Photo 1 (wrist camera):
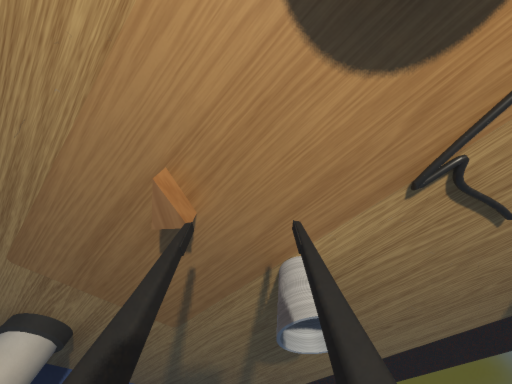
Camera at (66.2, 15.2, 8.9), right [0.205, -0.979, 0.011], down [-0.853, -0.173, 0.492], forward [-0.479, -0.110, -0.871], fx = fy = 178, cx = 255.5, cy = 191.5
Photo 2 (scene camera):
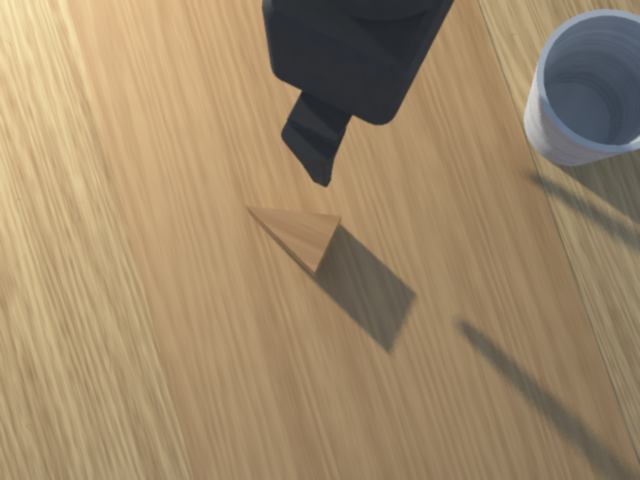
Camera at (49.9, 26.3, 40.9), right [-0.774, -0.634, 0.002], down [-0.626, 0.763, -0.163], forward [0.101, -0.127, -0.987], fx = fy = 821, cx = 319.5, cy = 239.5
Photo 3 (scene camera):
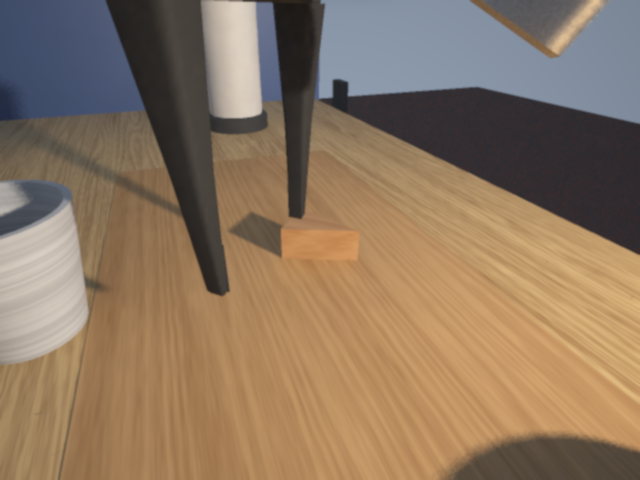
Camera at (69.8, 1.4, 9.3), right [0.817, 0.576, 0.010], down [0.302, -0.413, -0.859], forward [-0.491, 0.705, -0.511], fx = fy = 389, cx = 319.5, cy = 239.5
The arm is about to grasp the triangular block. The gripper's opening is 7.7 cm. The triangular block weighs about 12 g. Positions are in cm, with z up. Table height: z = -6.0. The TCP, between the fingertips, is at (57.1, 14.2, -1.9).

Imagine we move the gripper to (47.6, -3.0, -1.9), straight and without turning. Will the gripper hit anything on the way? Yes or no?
Yes

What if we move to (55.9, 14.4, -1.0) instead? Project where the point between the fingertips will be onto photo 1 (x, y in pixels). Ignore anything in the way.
(236, 244)

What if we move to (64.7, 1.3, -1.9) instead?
(457, 166)

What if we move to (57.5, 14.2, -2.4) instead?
(244, 216)

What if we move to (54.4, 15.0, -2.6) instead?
(229, 242)

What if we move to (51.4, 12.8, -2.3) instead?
(247, 270)

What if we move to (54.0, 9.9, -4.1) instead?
(281, 241)

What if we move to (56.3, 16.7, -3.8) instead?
(214, 213)
